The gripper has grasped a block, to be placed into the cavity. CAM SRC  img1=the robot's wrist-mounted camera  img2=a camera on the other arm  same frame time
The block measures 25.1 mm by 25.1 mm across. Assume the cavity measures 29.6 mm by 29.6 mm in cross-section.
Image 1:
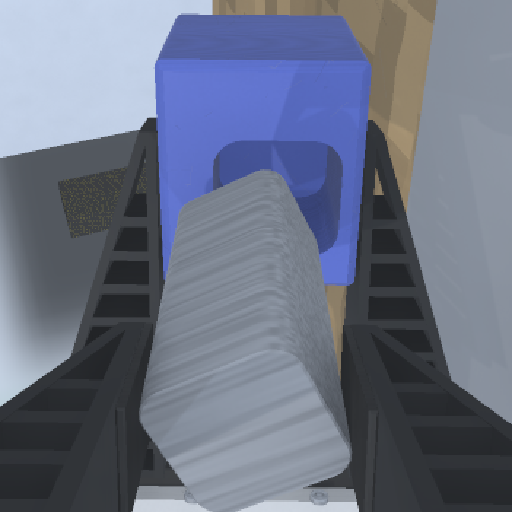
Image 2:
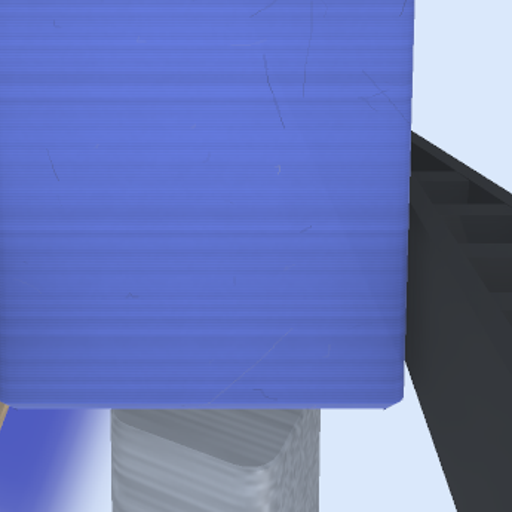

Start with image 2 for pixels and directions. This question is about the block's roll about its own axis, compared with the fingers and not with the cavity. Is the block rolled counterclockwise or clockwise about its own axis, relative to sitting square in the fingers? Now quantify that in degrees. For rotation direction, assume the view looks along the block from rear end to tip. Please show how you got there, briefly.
Across its tip, its midline runs from (144, 365) to (301, 416)
Square in the fingers, that would run from (132, 389) to (305, 389)
So it's rolled about 27° counterclockwise
Answer: Counterclockwise, 27°
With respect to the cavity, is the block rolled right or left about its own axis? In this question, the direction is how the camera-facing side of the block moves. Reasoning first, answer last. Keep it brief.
Across its tip, its midline runs from (144, 365) to (301, 416)
Matched to the cavity, that would run from (132, 389) to (305, 389)
So it's rolled about 27° left
Answer: Left
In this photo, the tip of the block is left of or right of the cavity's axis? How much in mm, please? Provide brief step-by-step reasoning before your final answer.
Tip at (219, 389), cavity at (174, 307)
Gap along the axis ≈ 11.2 mm
Pushed straight in, it lands at (219, 316)
Its miss has a component of 44.7 px right
Scale that way ≈ 6.89 px/mm
Offset = 44.7 / 6.89 = 6.5 mm
Answer: Right, 6.5 mm
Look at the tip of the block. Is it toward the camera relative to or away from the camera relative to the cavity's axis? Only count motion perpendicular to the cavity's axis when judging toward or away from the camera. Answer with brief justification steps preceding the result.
Image 2: tip at (219, 389), cavity at (174, 307)
Image 1: tip at (248, 232), cavity at (277, 200)
Let g be the gap along the axis, d the offset away from image 2's camera, and s the offset to the right in image 2
s ≈ 6.5 mm
In image 2 it looks 11.1 mm out along the axis: 0.87 g - 0.49 d + 0.02 s = 11.1
In image 1 it looks 6.5 mm out along the axis: 0.44 g - 0.9 d - 0.08 s = 6.5
Solving: g = 11.3 mm, d = -2.3 mm
Answer: Toward
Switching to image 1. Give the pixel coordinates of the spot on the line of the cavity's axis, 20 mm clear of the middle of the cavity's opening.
(280, 242)
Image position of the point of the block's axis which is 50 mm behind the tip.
(247, 383)
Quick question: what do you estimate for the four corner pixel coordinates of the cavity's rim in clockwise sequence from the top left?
(212, 140), (344, 141), (337, 256), (214, 255)
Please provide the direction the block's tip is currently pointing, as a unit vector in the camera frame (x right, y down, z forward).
[0.01, -0.41, 0.91]
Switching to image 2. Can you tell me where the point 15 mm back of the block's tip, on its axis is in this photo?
(218, 485)
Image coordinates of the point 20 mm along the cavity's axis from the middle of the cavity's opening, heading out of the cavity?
(175, 434)
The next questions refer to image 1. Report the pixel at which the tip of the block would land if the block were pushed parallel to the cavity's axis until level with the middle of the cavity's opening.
(248, 209)
